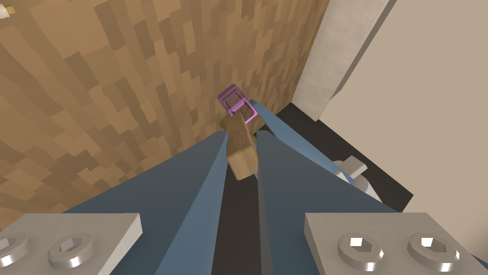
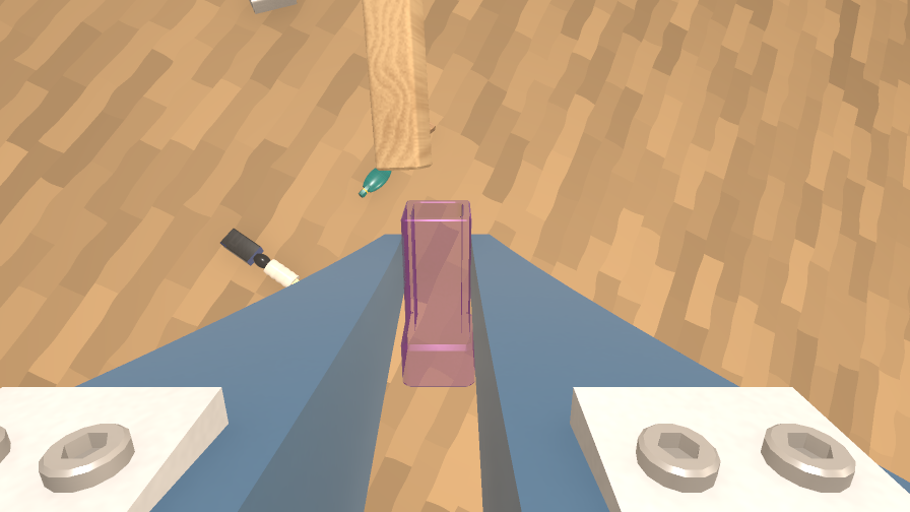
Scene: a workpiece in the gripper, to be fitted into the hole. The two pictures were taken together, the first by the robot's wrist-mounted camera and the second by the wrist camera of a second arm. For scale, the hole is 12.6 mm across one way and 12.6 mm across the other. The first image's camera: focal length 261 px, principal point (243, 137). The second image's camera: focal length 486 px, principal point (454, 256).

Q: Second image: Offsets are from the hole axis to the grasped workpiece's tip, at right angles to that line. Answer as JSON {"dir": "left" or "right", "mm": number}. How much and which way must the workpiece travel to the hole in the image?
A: {"dir": "right", "mm": 7.7}
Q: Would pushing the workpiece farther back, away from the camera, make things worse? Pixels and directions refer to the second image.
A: Yes
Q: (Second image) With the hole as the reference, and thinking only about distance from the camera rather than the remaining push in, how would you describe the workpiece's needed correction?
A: Closer to the camera
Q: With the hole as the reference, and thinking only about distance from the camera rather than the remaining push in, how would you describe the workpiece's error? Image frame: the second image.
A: Further from the camera than the target
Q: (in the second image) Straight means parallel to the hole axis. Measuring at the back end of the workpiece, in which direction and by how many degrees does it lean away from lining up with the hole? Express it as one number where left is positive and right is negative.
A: +2°
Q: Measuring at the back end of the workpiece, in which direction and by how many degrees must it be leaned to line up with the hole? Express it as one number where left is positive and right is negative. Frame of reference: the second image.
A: -2°
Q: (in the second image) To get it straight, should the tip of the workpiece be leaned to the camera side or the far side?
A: Lean it 10° to the far side.
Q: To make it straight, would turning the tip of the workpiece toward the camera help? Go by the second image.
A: No
